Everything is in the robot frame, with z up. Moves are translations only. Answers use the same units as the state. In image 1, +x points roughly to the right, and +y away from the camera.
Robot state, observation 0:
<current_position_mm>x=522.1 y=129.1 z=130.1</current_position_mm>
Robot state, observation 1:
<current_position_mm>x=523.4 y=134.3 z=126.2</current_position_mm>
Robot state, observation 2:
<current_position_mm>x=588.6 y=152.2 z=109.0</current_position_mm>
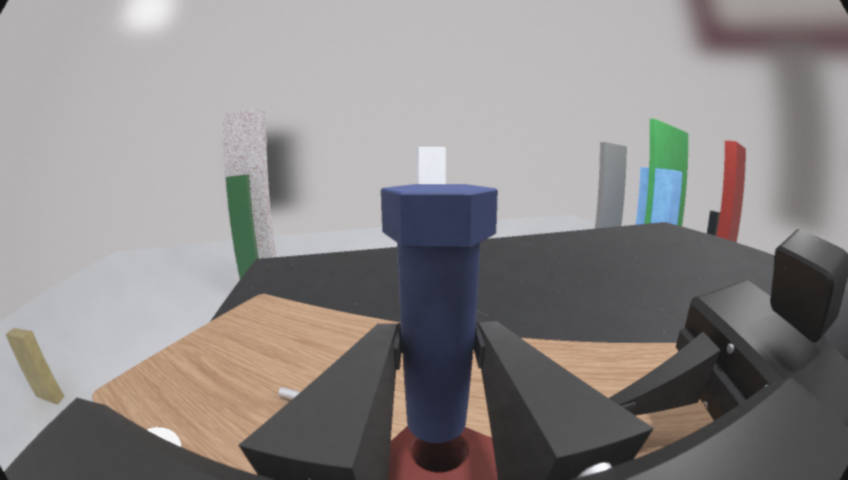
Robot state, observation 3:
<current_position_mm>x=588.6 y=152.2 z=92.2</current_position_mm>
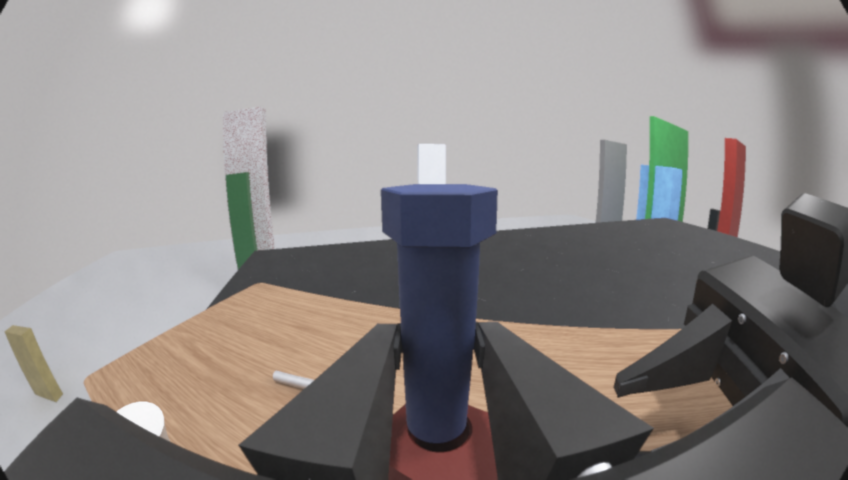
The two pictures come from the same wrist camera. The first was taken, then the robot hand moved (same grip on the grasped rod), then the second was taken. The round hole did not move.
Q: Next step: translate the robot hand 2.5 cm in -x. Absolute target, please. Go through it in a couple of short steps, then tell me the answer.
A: Now at x=588.6 y=152.2 z=92.2
Move by x=-25.0 y=0.0 z=0.0
x: 588.6 - 25.0 = 563.6
y: 152.2 + 0.0 = 152.2
z: 92.2 + 0.0 = 92.2
Final answer: x=563.6 y=152.2 z=92.2
